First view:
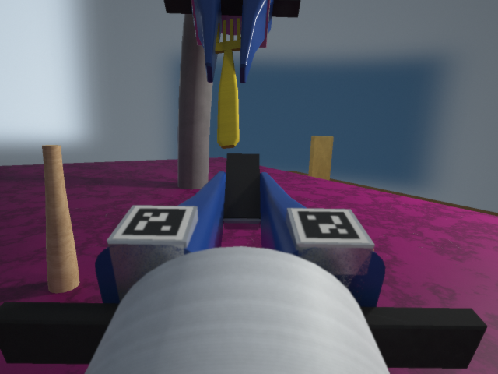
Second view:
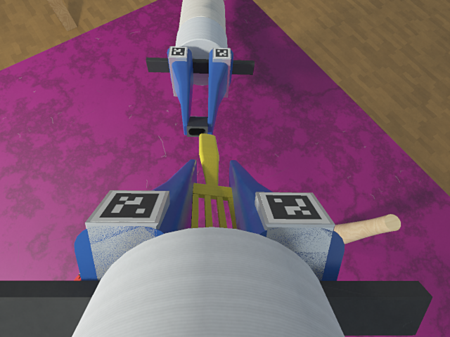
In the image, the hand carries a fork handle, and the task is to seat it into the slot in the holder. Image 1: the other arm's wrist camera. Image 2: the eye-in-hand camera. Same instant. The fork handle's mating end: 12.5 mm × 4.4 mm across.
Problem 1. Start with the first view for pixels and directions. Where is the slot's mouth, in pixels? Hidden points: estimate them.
(243, 158)
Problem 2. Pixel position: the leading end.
(228, 146)
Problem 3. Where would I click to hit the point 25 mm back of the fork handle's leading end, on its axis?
(228, 113)
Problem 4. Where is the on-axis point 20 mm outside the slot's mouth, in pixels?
(243, 130)
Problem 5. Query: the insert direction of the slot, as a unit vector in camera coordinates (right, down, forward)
[-0.01, 0.85, -0.53]
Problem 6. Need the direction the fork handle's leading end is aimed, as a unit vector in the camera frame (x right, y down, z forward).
[0.03, 0.85, -0.53]
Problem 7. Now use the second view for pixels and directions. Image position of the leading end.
(207, 135)
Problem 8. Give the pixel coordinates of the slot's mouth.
(197, 131)
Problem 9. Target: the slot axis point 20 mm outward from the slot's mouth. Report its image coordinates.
(195, 139)
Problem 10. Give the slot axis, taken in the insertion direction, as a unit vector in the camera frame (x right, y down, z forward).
[-0.04, -0.39, 0.92]
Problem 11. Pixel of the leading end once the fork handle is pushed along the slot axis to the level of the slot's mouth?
(207, 132)
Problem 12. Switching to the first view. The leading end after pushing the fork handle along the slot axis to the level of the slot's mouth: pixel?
(227, 159)
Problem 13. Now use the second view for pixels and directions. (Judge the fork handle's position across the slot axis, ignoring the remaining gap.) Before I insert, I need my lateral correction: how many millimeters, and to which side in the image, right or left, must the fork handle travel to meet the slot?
8.3 mm, left
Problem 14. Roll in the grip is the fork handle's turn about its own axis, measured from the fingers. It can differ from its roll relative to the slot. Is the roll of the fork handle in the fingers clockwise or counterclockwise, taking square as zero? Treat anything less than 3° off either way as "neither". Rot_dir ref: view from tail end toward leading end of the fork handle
clockwise
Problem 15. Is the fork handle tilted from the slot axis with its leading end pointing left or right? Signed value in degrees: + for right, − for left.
-2
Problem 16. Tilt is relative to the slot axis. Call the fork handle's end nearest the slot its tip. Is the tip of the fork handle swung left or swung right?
It's swung left.
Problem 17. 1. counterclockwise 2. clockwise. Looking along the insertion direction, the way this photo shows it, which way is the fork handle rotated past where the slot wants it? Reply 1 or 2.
2
